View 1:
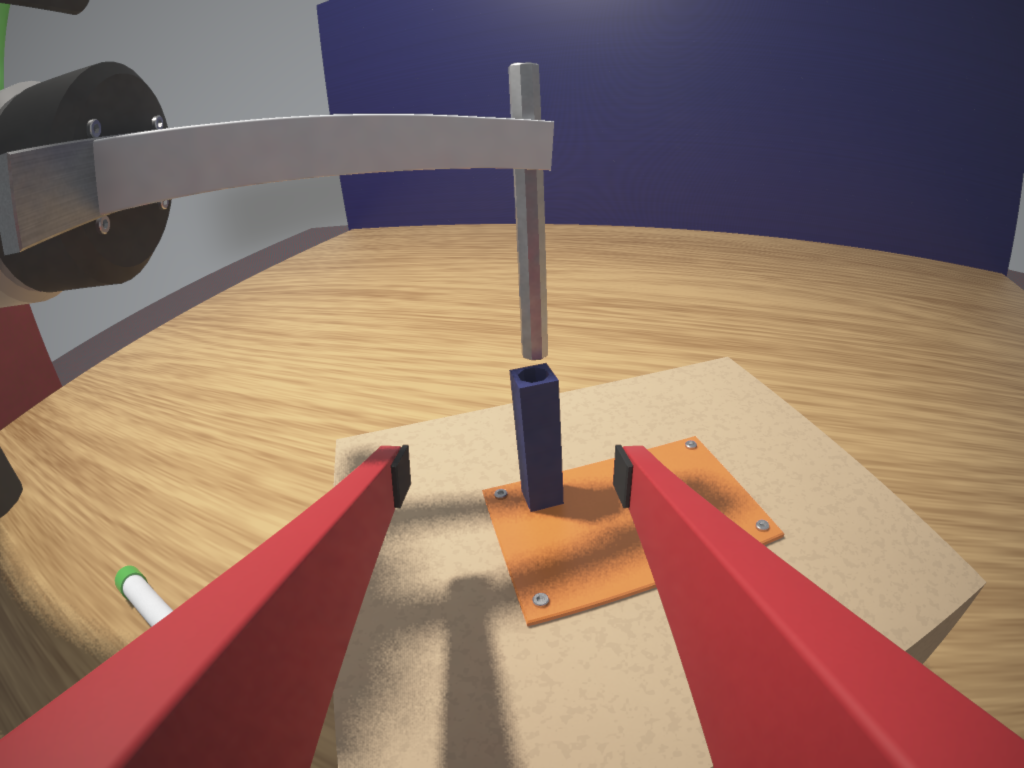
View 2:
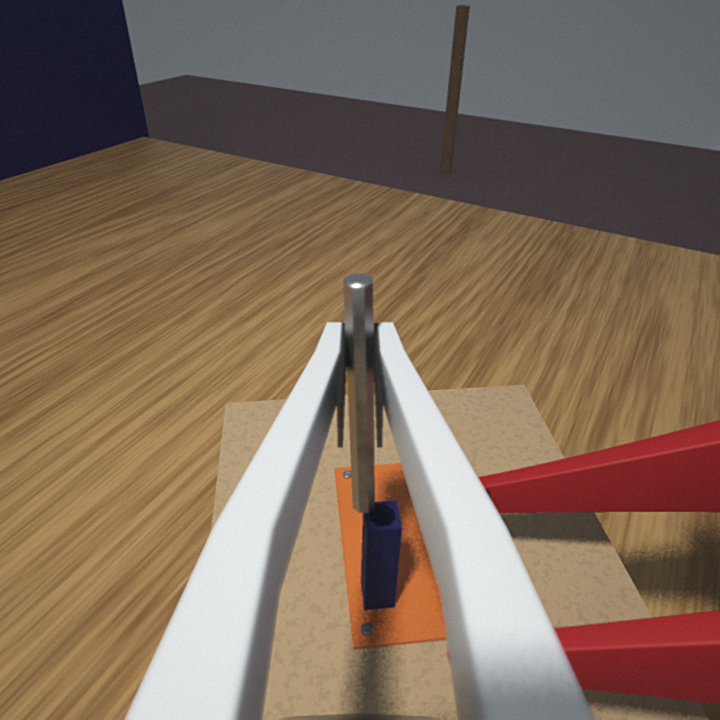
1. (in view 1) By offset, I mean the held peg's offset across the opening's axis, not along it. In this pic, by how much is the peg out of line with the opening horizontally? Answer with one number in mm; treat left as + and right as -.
-0.8 mm

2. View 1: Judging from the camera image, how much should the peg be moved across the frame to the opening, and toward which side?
0.8 mm toward the left

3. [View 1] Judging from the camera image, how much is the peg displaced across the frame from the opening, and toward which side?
0.8 mm toward the right

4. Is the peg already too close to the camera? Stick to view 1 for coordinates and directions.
No

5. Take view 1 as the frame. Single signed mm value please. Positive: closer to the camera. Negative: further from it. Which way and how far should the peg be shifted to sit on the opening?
6.2

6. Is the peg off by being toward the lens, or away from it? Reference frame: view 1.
Away from the lens, 6.2 mm.

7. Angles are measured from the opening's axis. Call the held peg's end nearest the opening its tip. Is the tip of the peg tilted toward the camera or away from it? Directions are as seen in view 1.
toward

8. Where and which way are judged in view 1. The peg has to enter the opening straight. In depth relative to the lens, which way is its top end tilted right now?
Away from the lens

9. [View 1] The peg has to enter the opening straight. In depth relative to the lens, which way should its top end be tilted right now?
Toward the lens

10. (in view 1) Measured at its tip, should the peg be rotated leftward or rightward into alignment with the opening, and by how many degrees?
Rightward, 2.2°
